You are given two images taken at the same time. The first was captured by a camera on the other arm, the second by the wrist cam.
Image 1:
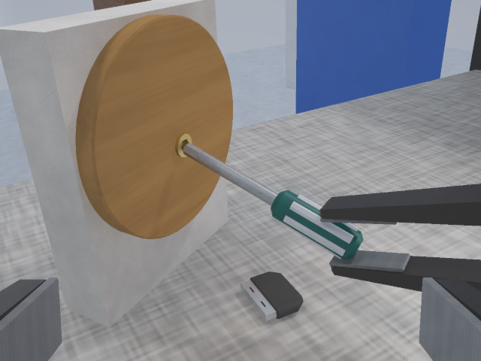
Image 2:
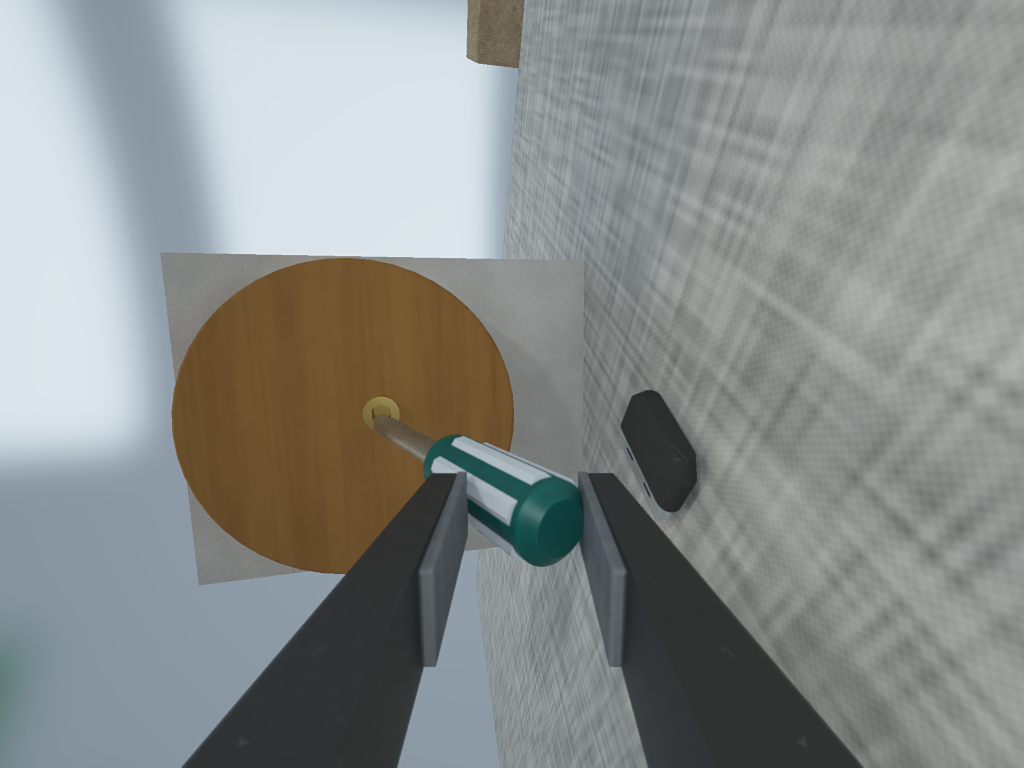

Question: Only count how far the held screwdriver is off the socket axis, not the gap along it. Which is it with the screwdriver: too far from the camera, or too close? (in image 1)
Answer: Too close to the camera, 2.7 mm.

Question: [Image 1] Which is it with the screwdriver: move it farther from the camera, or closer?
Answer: Move it farther from the camera, 2.7 mm.

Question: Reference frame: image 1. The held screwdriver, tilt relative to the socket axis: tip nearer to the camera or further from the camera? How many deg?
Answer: 10° nearer

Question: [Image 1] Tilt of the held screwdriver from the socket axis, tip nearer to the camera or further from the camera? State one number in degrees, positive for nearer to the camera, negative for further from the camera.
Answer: 10

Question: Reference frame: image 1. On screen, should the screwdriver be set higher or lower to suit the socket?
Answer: higher

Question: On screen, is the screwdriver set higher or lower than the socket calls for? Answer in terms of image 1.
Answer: lower
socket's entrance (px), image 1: (185, 145)
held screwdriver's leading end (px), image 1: (185, 148)
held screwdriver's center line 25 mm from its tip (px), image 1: (220, 168)
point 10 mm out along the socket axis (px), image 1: (198, 148)
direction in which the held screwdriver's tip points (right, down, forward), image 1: [-0.83, -0.49, 0.27]
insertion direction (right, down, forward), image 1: [-0.86, -0.19, 0.47]
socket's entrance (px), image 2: (381, 414)
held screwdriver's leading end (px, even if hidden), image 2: (381, 423)
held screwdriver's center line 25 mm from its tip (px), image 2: (402, 435)
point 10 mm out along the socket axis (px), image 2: (379, 419)
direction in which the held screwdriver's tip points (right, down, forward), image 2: [-0.56, -0.10, 0.82]
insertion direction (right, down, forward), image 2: [-0.23, -0.13, 0.96]
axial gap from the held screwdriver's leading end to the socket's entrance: 2.9 mm
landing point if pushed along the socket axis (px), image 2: (381, 421)
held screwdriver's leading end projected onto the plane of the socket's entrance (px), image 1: (182, 147)
